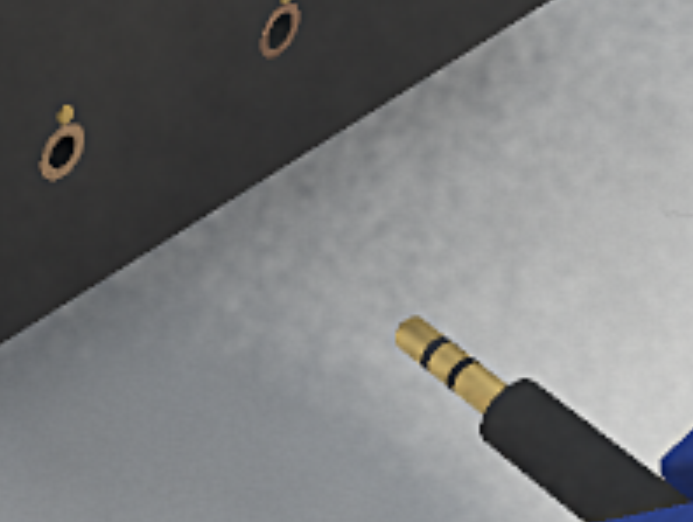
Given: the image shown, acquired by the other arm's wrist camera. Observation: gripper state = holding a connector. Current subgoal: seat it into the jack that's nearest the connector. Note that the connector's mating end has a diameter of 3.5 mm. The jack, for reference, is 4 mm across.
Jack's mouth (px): [62, 151]
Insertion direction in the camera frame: [-0.72, -0.47, 0.52]
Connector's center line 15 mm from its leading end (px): [517, 417]
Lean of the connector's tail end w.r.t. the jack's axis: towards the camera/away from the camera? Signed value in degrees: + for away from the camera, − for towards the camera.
-13
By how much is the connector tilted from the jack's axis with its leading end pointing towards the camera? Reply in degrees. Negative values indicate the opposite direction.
-13
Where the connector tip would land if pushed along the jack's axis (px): [64, 128]
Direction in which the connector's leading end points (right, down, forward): [-0.52, -0.50, 0.69]
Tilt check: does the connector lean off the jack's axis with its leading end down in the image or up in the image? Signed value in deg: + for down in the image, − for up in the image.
-7
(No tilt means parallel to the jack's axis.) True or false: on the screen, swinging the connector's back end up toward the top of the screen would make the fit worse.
False
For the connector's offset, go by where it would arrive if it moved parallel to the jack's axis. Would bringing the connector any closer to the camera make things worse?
Yes
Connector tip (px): [405, 329]
